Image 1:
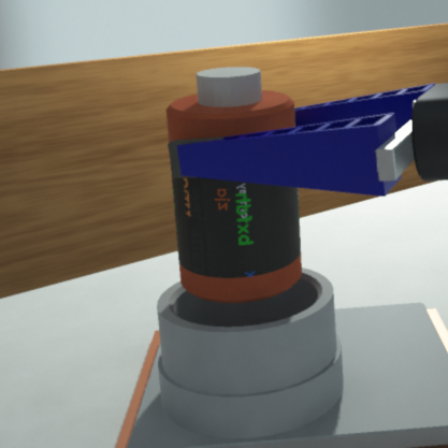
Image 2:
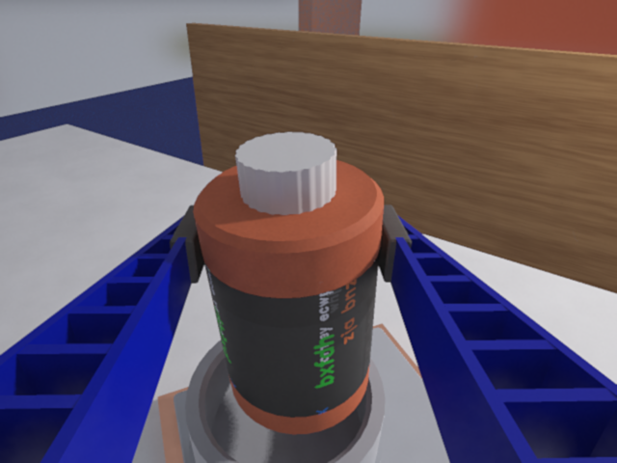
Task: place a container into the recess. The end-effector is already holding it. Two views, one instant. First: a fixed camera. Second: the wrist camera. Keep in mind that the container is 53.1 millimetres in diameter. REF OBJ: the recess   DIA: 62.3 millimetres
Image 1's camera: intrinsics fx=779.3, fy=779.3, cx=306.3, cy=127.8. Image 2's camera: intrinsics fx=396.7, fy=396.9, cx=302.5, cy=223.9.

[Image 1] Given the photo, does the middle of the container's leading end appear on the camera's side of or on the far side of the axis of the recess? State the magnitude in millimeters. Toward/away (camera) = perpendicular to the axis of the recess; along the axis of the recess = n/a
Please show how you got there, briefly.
Image 1: lower end at [241, 278], recess at [245, 294]
Image 2: lower end at [299, 369], recess at [286, 386]
Let g be the gap along the axis, d the offset away from image 1's camera, and s the offset to the right in image 1
s ≈ -1.2 mm
In image 1 it looks 7.0 mm out along the axis: 0.93 g + 0.37 d = 7.0
In image 2 it looks 5.4 mm across the axis (right is positive): 0.92 d + 0.4 s = 5.4
Solving: g = 5.0 mm, d = 6.4 mm
Answer: Far side, 6.4 mm
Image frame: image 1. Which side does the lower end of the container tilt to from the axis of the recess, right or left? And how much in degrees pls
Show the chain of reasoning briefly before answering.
Lower end at [241, 278]
50 mm back along its center line: [234, 168]
If it were straight, that would be at [233, 166]
The difference has a component of 1.6 px right
At about 2.36 px/mm, that's 1.6 / 2.36 = 0.7 mm
Its upper end leans asin(0.7 / 50) = 1° that way, so its lower end points left
Answer: Left, 1°
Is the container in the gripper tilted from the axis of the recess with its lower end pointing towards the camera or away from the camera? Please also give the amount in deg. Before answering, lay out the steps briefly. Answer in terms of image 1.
Lower end at [241, 278]
50 mm back along its center line: [234, 168]
If it were straight, that would be at [233, 166]
The difference has a component of 1.5 px towards the camera
At about 0.51 px/mm, that's 1.5 / 0.51 = 2.9 mm
Its upper end leans asin(2.9 / 50) = 3° that way, so its lower end points away from the camera
Answer: Away, 3°
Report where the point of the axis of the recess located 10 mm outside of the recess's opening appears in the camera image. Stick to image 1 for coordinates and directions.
[244, 272]
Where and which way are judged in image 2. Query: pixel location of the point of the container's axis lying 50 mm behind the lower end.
[293, 270]
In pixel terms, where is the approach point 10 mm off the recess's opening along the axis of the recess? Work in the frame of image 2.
[285, 369]
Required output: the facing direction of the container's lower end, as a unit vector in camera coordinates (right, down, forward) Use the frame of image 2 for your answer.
[0.03, 0.84, 0.55]
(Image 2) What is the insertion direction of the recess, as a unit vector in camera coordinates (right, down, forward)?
[-0.01, 0.86, 0.52]
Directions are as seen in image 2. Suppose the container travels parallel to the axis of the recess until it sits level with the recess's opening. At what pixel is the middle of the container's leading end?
[299, 378]
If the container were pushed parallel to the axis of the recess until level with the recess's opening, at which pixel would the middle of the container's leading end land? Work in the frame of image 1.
[242, 288]
